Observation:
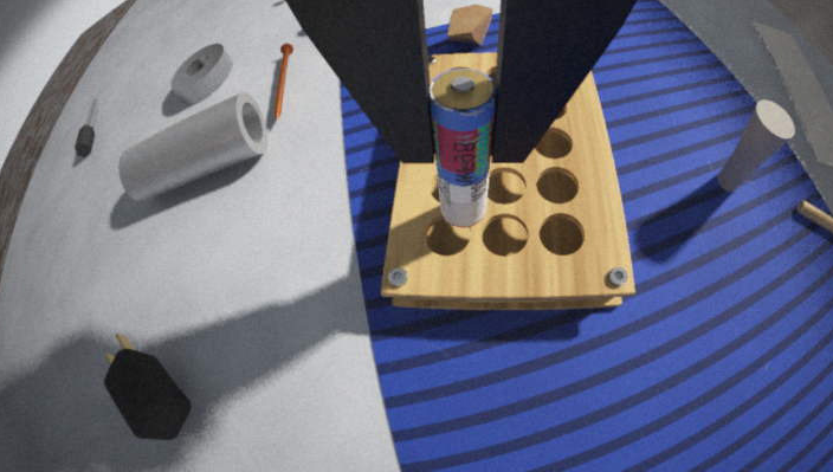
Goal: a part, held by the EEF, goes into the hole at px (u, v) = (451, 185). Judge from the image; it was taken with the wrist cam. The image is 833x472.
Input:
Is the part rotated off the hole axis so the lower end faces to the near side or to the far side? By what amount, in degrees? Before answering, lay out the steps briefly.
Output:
If it were straight, the part would be seen about 29° from end-on
It's seen about 30° from end-on
Its back end leans 30 - 29 = 1° to the far side, so its lower end points to the near side
Final answer: 1 degree to the near side
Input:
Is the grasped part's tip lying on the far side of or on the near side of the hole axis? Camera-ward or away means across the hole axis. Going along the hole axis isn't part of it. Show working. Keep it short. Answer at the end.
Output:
Lower end at [463, 208], hole at [451, 185]
Gap along the axis ≈ 4.2 mm
Pushed straight in, it lands at [464, 214]
Its miss has a component of 30.9 px to the near side
Scale that way ≈ 2.57 px/mm
Offset = 30.9 / 2.57 = 12.0 mm
Final answer: Near side
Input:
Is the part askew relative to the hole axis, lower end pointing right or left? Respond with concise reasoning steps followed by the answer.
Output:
Lower end at [463, 208]
50 mm back along its center line: [462, 87]
If it were straight, that would be at [442, 94]
The difference has a component of 21.7 px right
At about 4.77 px/mm, that's 21.7 / 4.77 = 4.5 mm
Its back end leans asin(4.5 / 50) = 5° that way, so its lower end points left
Final answer: Left
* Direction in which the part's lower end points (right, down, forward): [0.01, 0.55, 0.83]
